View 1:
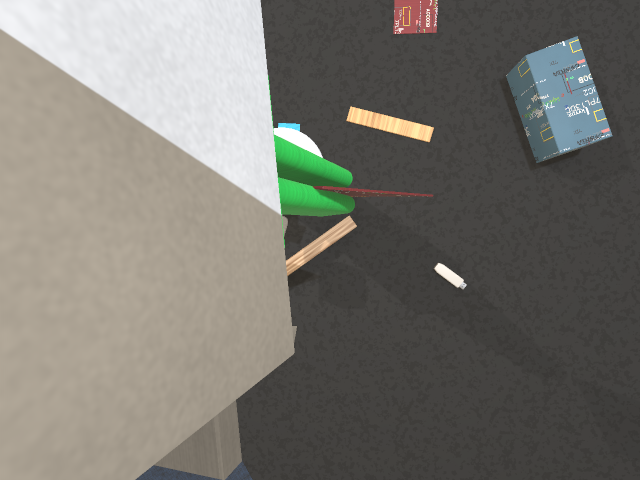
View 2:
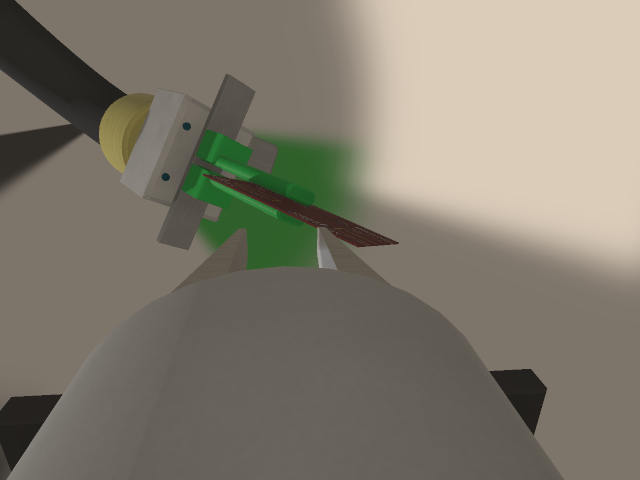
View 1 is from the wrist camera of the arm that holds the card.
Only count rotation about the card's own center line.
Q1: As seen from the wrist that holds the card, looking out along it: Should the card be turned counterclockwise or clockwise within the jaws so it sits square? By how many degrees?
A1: 8° counterclockwise
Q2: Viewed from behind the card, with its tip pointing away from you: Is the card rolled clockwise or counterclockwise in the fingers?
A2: Clockwise
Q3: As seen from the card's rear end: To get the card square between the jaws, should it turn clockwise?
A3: No
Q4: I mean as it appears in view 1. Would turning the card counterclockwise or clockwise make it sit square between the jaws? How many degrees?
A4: 8° counterclockwise
